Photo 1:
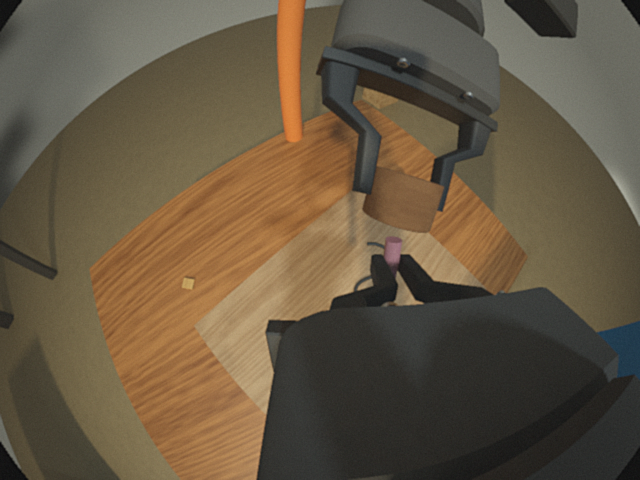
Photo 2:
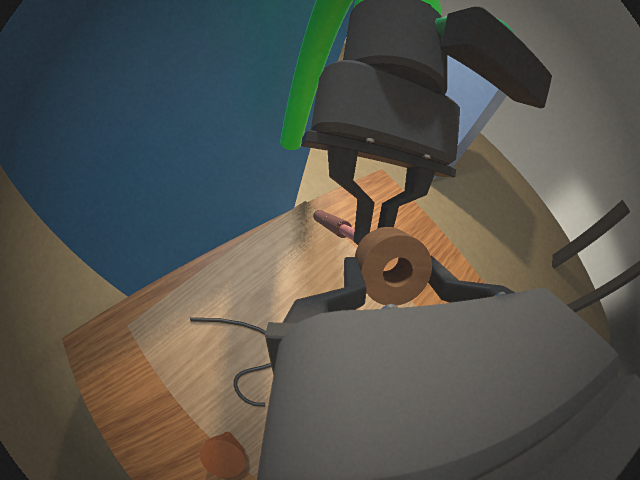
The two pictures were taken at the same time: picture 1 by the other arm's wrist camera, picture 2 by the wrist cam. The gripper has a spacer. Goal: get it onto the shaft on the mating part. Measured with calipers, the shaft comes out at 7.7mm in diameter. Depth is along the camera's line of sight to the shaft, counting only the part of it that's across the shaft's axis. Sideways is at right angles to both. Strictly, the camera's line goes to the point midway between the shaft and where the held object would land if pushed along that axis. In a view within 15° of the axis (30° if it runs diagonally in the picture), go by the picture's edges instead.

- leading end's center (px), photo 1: [396, 219]
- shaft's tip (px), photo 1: [393, 239]
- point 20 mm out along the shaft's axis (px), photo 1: [399, 195]
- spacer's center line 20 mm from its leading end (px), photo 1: [408, 175]
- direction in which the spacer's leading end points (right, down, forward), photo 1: [-0.21, 0.91, 0.35]
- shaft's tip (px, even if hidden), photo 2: [380, 249]
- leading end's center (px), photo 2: [385, 258]
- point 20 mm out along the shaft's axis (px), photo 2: [399, 260]
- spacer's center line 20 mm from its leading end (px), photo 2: [398, 272]
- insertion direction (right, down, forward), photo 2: [-0.22, -0.20, 0.96]
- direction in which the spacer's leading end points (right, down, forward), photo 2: [-0.01, -0.21, 0.98]
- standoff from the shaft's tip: 9 mm
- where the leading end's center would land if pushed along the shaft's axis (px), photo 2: [378, 253]
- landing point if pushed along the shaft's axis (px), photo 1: [394, 237]
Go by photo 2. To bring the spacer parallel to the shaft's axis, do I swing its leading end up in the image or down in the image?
down
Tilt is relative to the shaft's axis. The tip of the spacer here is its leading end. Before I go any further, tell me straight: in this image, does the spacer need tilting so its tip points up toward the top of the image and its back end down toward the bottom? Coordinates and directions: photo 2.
No
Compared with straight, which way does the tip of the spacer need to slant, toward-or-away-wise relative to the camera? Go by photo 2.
Toward the camera
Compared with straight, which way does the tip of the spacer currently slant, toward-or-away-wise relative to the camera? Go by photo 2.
Away from the camera
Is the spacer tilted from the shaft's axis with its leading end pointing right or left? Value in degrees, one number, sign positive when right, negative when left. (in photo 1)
-10
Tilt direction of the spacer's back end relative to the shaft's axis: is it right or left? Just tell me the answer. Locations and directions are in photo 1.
right
